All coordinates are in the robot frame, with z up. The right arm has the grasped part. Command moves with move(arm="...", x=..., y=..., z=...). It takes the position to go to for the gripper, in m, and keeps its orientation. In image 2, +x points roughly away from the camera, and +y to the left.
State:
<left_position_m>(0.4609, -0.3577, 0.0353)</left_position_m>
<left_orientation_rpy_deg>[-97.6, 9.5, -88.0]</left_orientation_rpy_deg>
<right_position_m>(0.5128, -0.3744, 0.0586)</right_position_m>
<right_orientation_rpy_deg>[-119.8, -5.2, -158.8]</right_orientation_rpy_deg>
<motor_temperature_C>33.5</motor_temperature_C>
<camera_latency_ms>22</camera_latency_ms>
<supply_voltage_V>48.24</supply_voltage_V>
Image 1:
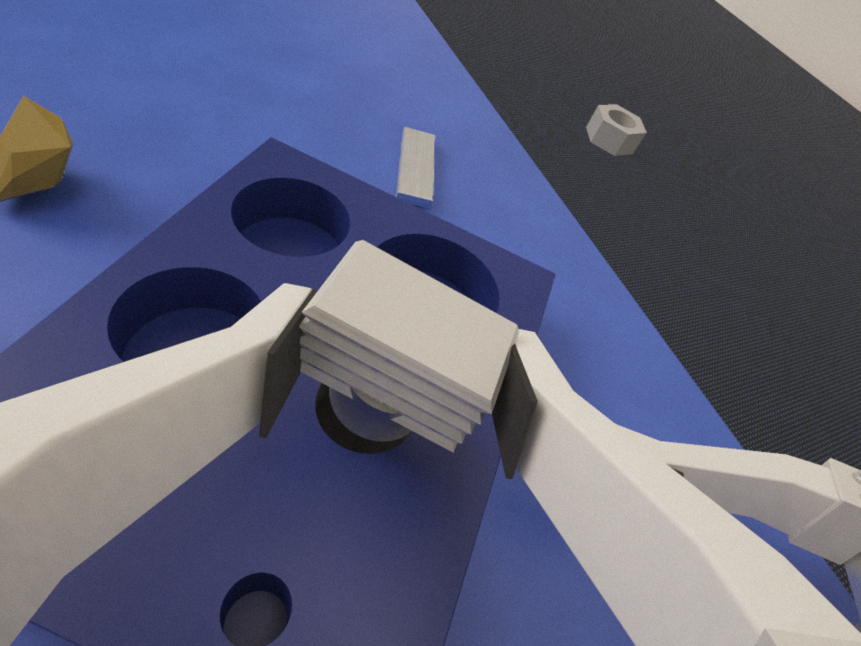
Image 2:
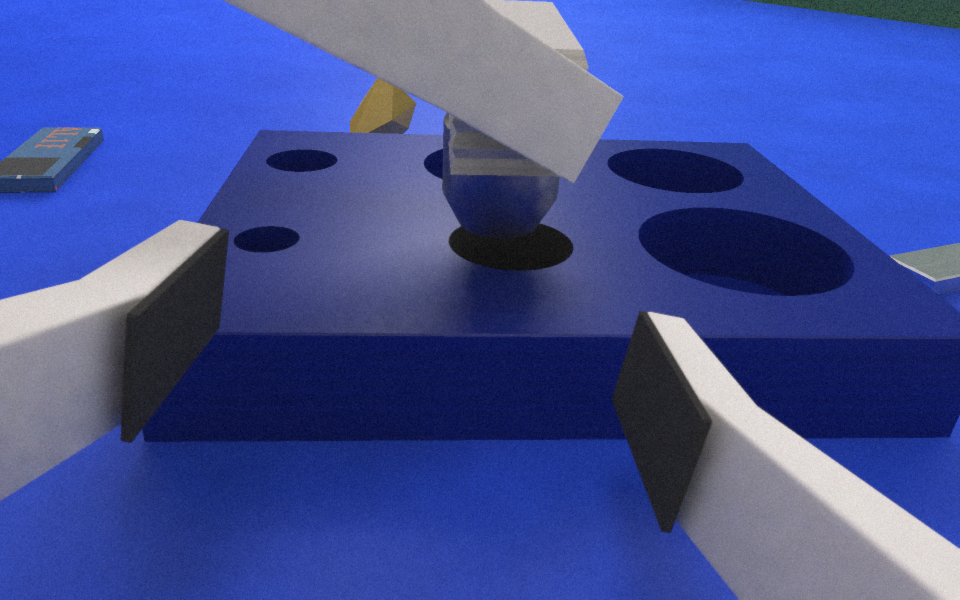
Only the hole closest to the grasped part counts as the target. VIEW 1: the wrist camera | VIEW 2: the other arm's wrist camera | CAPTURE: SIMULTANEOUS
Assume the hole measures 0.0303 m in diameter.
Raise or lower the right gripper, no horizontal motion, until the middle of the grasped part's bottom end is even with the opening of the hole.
move(arm="right", x=0.5128, y=-0.3744, z=0.0518)

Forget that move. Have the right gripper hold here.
move(arm="right", x=0.5128, y=-0.3744, z=0.0586)

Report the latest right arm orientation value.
[-119.8, -5.2, -158.8]
